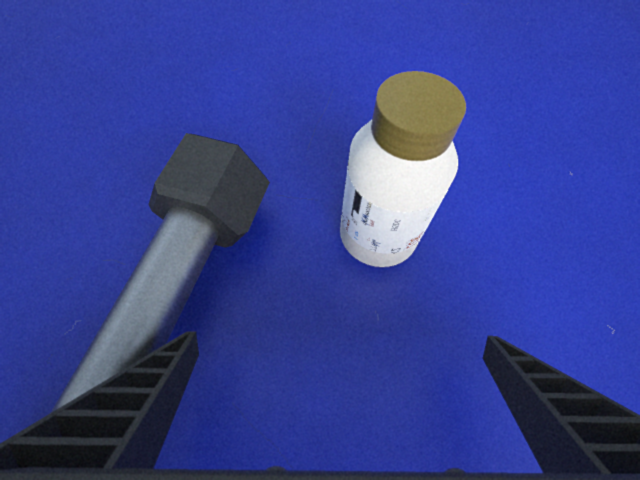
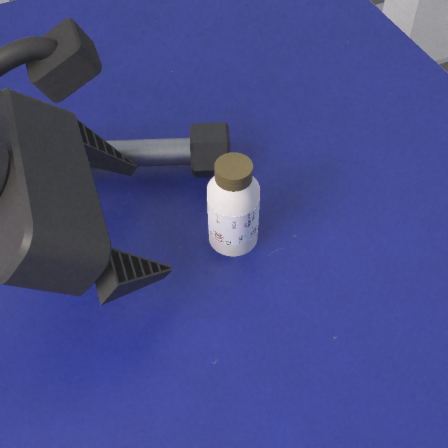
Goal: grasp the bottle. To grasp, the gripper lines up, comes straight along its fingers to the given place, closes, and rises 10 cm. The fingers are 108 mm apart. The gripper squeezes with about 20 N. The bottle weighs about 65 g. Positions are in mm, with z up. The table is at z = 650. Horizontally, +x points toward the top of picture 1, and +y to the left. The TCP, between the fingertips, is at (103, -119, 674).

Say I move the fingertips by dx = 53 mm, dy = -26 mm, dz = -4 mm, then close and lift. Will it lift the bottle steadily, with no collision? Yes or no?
Yes

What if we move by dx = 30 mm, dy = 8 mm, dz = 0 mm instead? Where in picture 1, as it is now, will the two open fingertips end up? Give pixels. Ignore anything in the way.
(189, 268) and (449, 272)

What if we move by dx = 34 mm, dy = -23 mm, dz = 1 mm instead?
(264, 259) and (521, 263)

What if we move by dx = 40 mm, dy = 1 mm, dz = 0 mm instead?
(210, 248) and (463, 252)

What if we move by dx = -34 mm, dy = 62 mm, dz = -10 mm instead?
(14, 445) and (320, 449)
